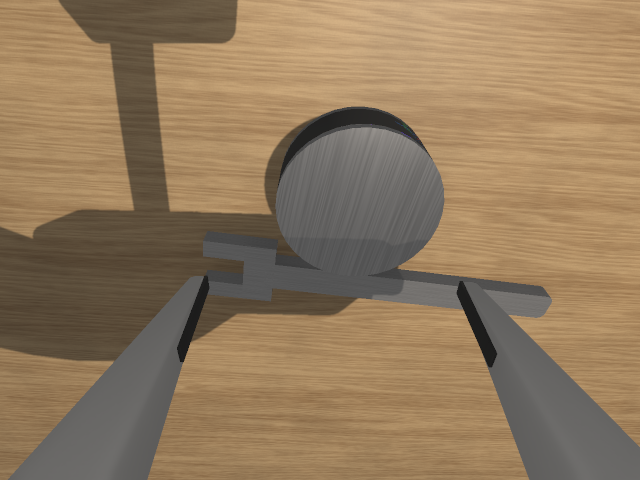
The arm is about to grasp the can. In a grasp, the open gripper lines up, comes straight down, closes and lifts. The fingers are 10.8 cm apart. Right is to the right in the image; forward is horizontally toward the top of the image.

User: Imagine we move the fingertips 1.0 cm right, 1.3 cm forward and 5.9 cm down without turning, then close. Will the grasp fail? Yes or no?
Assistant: No

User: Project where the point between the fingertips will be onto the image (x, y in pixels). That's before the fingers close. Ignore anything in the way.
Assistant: (349, 195)

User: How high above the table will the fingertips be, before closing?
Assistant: 2.0 cm
